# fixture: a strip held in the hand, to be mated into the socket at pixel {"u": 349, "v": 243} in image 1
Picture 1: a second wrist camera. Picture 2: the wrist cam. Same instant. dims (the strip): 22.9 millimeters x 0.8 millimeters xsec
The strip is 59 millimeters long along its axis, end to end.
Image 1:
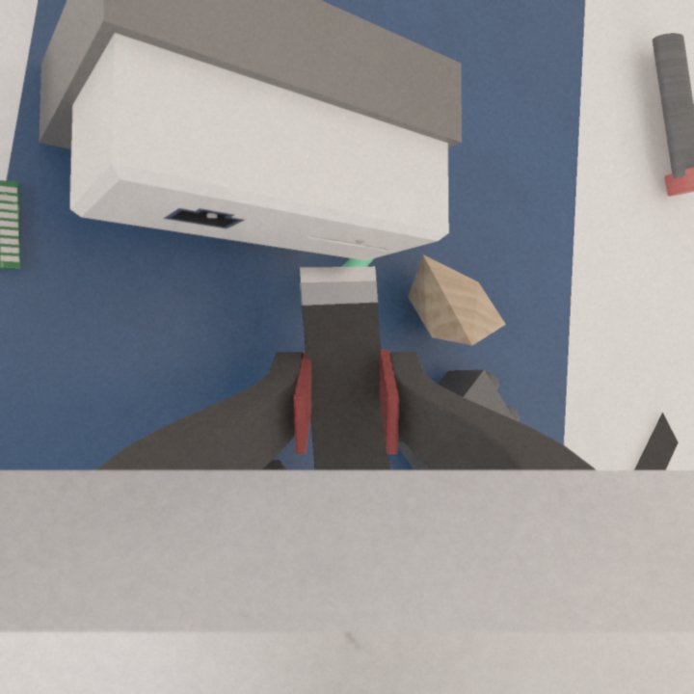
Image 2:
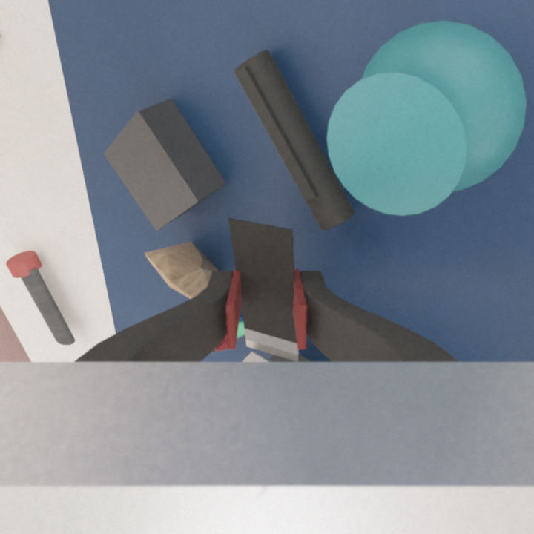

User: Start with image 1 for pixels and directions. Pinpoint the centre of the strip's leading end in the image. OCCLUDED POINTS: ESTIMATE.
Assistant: (337, 267)

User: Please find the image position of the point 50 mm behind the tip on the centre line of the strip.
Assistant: (352, 449)

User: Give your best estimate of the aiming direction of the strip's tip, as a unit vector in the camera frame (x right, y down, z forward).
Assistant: [-0.08, -1.00, 0.00]

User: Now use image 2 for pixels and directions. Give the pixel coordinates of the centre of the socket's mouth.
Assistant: (264, 394)

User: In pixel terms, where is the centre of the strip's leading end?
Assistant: (272, 353)

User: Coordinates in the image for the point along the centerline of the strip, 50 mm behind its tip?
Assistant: (261, 248)

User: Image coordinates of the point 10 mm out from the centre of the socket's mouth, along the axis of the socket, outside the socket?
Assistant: (264, 377)

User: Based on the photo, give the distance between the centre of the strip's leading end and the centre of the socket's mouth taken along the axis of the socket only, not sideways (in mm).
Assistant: 2 mm

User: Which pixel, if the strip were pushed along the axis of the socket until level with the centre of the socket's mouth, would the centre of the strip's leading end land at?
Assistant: (272, 357)

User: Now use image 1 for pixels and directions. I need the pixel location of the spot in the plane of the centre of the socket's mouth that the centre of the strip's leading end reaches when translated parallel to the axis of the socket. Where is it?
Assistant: (337, 258)

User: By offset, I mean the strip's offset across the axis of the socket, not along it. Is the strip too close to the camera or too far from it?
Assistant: Too far

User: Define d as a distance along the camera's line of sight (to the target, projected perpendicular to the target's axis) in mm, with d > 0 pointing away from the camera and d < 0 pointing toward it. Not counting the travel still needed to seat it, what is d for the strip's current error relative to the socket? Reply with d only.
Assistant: 18

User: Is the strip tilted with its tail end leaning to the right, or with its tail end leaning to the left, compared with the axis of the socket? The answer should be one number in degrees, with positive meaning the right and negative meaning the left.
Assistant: 4

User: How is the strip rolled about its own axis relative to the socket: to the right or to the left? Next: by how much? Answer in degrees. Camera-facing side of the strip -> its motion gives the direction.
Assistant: Left, 10°

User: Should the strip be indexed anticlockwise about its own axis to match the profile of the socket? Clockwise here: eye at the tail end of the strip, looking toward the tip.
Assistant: No

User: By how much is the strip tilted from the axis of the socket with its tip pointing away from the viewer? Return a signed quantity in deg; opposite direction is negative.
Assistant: -3

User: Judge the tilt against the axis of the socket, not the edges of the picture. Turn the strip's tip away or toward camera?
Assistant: away

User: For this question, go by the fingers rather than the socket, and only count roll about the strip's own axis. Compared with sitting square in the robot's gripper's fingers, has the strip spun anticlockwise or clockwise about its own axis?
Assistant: Clockwise
